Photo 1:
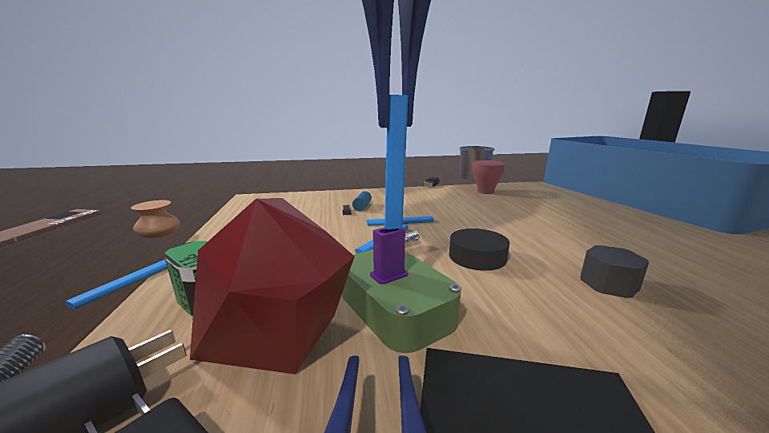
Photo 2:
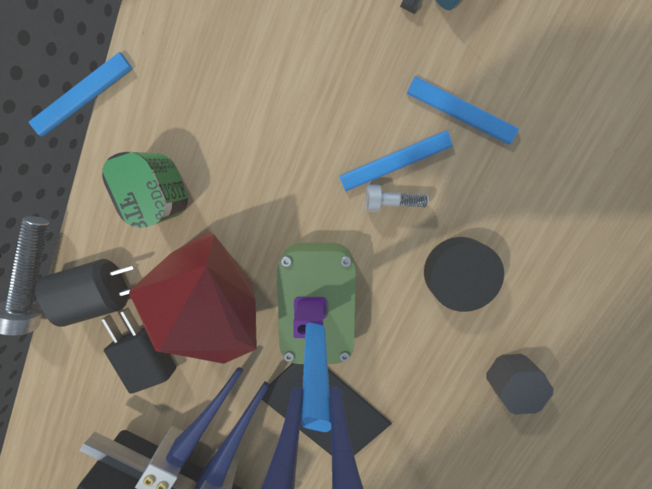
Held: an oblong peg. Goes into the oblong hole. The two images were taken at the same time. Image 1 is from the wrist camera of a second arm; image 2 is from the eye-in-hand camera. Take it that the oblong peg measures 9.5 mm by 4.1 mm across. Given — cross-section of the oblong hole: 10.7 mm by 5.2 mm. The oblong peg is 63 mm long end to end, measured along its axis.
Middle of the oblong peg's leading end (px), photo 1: (393,227)
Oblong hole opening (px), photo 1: (389,230)
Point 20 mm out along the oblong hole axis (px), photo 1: (389,191)
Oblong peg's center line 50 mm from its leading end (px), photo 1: (396,126)
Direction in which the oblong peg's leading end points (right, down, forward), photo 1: [-0.02, 0.94, 0.34]
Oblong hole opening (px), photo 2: (308,329)
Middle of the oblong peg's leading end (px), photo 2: (315,327)
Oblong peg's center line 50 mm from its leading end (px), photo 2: (316,395)
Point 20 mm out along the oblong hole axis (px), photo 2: (305,351)
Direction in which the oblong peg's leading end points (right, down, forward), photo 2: [-0.03, -0.23, 0.97]
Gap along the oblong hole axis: 0 mm
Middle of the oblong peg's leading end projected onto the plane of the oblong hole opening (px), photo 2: (315,327)
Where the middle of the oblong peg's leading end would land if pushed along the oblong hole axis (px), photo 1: (393,228)

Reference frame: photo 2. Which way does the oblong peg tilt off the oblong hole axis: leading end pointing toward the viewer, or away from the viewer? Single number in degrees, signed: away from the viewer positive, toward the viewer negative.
0

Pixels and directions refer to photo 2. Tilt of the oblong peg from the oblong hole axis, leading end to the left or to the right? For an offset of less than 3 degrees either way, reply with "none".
none

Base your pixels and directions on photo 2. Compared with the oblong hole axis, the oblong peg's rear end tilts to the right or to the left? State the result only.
Right

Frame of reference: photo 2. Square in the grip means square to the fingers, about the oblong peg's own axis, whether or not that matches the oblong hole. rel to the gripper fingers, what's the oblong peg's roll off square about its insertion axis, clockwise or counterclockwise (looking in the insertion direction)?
clockwise

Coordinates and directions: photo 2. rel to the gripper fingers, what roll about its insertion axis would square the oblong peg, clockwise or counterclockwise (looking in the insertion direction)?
counterclockwise

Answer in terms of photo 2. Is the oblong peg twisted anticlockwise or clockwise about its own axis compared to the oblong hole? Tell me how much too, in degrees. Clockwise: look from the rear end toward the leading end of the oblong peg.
Clockwise, 16 degrees

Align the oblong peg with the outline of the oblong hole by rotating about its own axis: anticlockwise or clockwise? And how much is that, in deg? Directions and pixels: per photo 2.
Anticlockwise, 16 degrees

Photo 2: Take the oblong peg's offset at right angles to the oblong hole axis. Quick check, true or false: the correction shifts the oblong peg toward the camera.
False

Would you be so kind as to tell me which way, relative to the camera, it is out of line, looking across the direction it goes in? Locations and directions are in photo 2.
Toward the camera

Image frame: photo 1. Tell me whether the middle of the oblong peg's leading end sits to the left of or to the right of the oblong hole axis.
Right

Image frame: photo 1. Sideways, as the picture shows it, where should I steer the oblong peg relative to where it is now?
Further left
